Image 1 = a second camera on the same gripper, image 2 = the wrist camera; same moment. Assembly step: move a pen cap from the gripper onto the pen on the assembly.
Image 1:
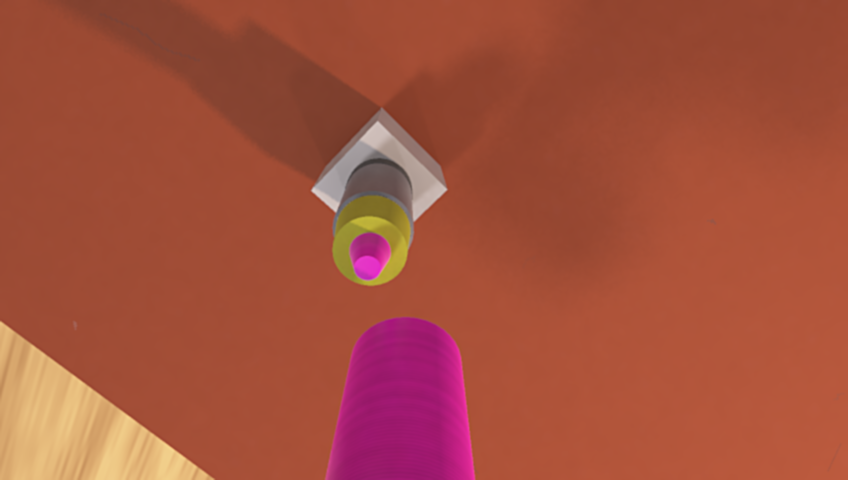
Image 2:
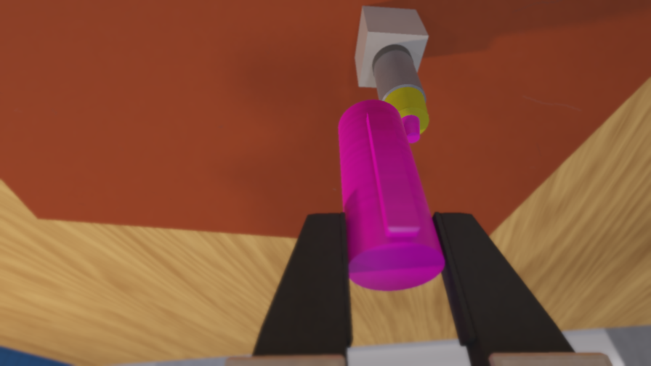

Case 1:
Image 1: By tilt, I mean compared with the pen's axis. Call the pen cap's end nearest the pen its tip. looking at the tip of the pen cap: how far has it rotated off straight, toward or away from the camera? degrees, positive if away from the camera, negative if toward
-2°

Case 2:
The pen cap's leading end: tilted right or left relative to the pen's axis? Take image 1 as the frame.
Right

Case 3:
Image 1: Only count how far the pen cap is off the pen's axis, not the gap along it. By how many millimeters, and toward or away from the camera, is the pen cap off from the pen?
14.9 mm away from the camera.

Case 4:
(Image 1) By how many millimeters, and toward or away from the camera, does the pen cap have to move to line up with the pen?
14.9 mm toward the camera.
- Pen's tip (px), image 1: (367, 268)
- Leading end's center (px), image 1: (406, 363)
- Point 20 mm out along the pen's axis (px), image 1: (357, 334)
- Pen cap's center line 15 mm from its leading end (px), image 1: (403, 429)
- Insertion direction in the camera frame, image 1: [-0.04, -0.36, 0.93]
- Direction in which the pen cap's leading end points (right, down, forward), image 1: [0.00, -0.39, 0.92]
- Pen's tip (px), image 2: (412, 137)
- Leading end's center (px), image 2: (369, 126)
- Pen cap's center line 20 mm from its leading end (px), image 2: (378, 175)
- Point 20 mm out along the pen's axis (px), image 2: (426, 186)
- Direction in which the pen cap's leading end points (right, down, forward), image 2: [-0.01, -0.72, 0.70]
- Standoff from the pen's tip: 4.1 mm
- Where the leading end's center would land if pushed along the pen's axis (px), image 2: (368, 118)
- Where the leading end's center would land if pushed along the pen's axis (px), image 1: (405, 349)

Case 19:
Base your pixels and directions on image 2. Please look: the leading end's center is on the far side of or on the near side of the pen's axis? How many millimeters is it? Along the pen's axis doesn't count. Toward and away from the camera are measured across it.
11.9 mm to the near side

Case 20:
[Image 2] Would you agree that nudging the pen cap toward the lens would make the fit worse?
Yes

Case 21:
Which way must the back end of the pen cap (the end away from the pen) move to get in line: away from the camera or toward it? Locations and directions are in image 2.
Away from the camera

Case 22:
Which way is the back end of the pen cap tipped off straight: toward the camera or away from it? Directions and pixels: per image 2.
The back end is tipped toward the camera.
